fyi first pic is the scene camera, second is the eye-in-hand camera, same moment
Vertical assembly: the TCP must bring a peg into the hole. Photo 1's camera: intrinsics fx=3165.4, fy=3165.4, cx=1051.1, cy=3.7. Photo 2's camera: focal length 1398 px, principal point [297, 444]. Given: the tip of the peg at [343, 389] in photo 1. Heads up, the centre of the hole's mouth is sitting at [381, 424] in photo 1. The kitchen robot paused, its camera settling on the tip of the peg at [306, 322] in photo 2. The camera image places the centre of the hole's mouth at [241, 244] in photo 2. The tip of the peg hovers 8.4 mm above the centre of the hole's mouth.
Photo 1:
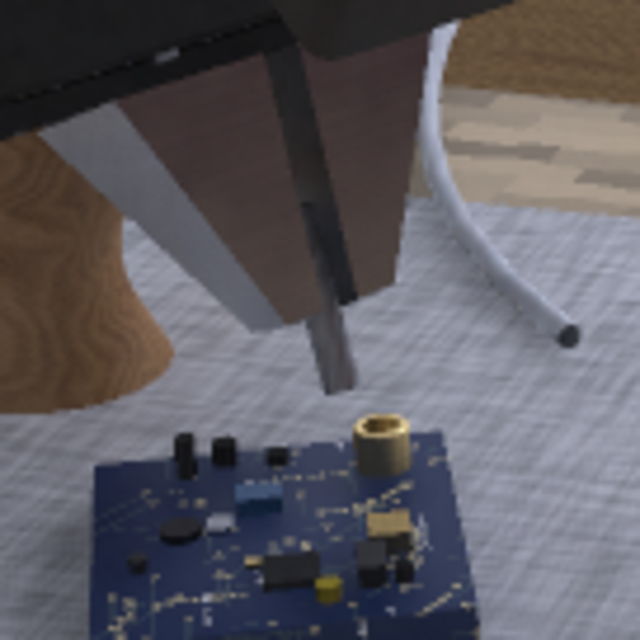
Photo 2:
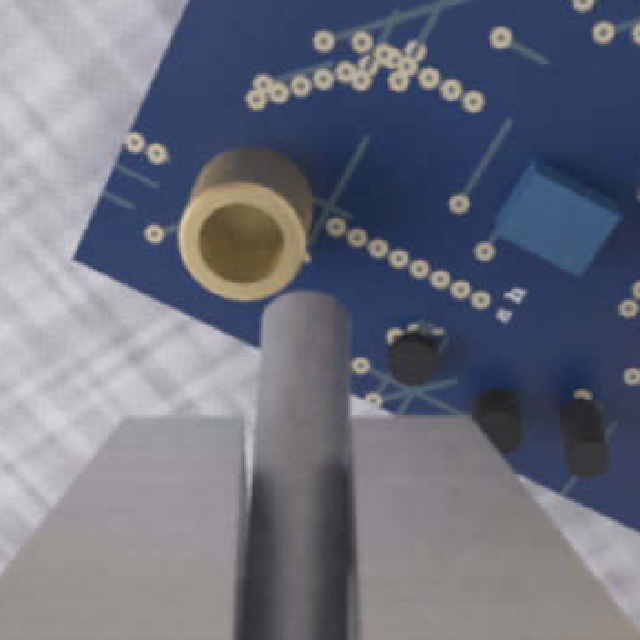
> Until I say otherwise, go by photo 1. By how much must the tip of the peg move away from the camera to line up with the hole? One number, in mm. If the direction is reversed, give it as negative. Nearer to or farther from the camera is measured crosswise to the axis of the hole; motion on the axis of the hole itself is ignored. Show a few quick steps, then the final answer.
Photo 1: tip at [343, 389], hole at [381, 424]
Photo 2: tip at [306, 322], hole at [241, 244]
Let g be the gap along the axis, d the offset away from photo 1's camera, and s the offset to the right in photo 1
s ≈ -6.9 mm
In photo 1 it looks 7.4 mm out along the axis: 0.9 g + 0.43 d = 7.4
In photo 2 it looks 4.5 mm out along the axis: 0.42 g + 0.88 d - 0.2 s = 4.5
Solving: g = 8.5 mm, d = -0.5 mm
Answer: 0.5
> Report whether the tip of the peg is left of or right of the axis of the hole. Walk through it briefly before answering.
Tip at [343, 389], hole at [381, 424]
Gap along the axis ≈ 8.4 mm
Pushed straight in, it lands at [345, 428]
Its miss has a component of 36.0 px left
Scale that way ≈ 5.24 px/mm
Offset = 36.0 / 5.24 = 6.9 mm
Answer: Left
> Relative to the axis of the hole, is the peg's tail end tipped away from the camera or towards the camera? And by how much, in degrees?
16° away
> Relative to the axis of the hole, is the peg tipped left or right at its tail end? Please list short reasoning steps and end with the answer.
Tip at [343, 389]
10 mm back along its center line: [329, 340]
If it were straight, that would be at [340, 342]
The difference has a component of 10.6 px left
At about 5.29 px/mm, that's 10.6 / 5.29 = 2.0 mm
Its tail end leans asin(2.0 / 10) = 12° that way, so its tip points right
Answer: Left
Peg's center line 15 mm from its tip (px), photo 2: [301, 470]
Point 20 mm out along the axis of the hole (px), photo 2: [208, 356]
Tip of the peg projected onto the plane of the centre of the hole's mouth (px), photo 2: [314, 278]
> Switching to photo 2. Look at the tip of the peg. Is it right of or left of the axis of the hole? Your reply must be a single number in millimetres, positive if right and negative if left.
6.7
